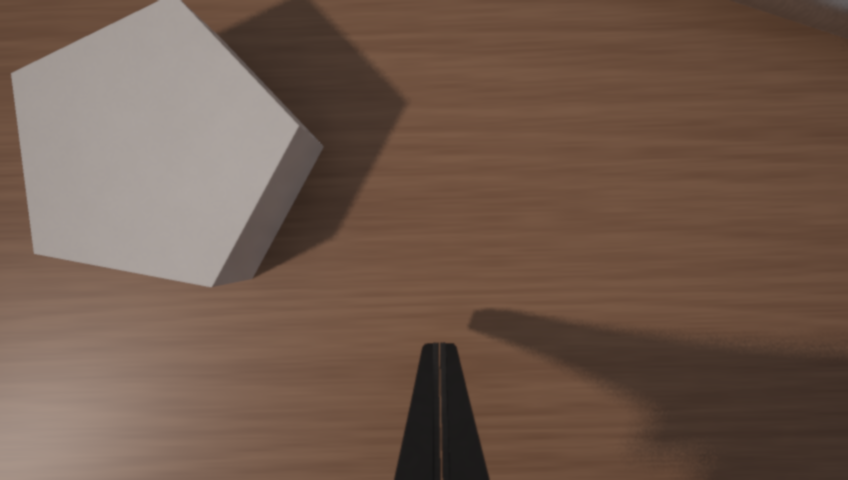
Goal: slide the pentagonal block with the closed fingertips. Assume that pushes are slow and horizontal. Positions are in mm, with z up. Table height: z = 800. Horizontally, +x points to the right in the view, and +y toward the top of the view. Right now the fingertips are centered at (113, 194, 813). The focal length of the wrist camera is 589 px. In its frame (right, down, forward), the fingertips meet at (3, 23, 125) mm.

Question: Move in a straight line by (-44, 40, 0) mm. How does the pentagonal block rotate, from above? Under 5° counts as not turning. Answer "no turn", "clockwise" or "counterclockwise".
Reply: counterclockwise

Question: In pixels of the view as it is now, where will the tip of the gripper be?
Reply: (232, 164)
